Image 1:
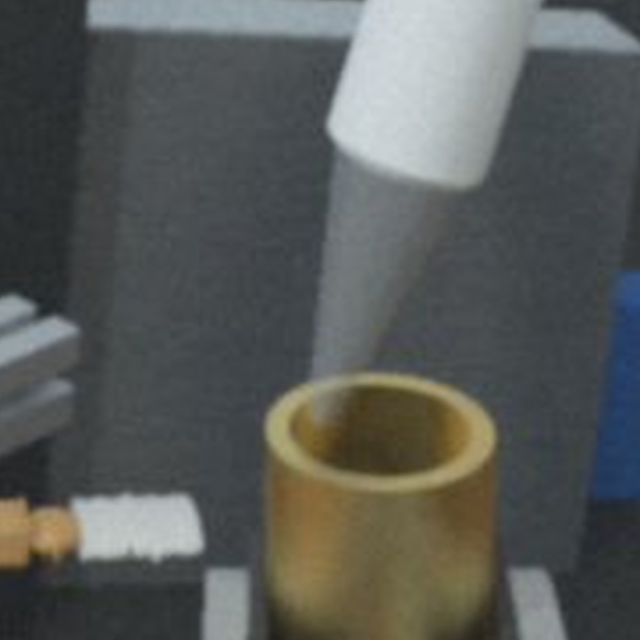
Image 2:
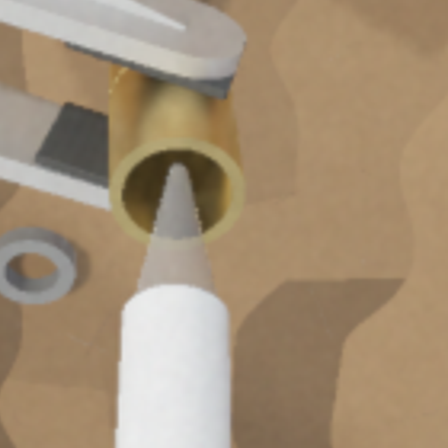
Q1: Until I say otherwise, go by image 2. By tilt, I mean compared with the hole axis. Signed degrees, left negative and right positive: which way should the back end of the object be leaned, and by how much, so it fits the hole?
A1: +3.8°
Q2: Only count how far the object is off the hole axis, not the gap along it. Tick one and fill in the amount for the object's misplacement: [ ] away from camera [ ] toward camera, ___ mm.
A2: Toward camera, 4.6 mm
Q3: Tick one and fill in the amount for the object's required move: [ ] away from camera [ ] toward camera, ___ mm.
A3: Away from camera, 4.6 mm
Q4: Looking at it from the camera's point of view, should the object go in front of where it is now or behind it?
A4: behind
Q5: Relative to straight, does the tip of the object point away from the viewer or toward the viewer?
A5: toward
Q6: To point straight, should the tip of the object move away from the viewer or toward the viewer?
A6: away
